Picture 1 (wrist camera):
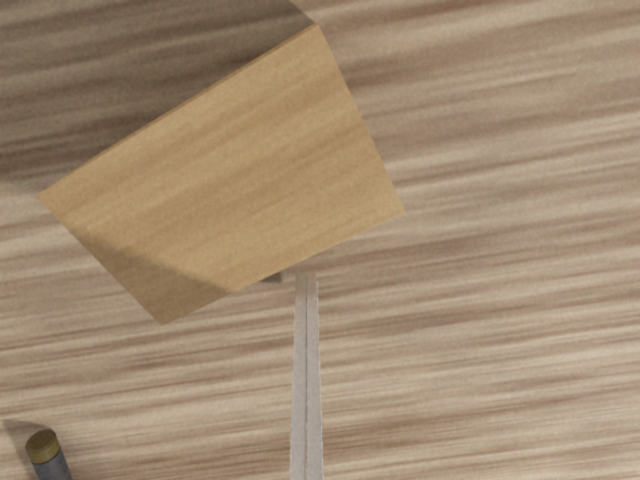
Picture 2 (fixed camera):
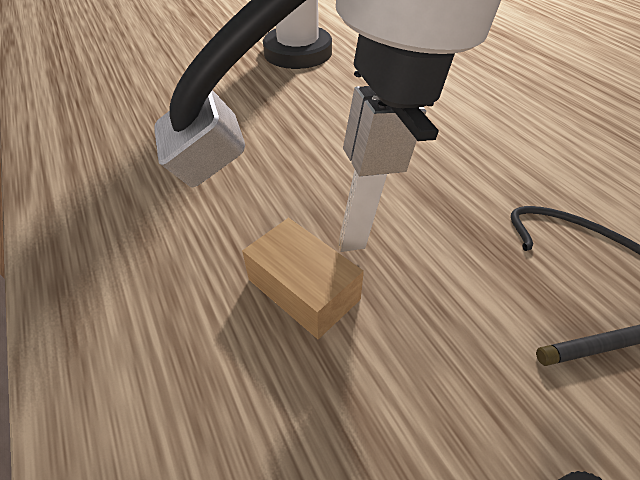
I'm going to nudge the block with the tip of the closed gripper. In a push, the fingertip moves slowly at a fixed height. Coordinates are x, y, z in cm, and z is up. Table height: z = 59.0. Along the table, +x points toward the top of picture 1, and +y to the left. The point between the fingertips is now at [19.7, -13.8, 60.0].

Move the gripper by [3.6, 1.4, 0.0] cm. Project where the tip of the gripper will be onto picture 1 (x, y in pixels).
[253, 194]

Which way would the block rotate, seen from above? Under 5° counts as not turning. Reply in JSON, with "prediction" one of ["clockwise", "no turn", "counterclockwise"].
{"prediction": "no turn"}

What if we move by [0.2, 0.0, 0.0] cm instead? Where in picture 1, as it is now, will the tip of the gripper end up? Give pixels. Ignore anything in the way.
[306, 287]

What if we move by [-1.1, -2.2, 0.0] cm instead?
[369, 316]
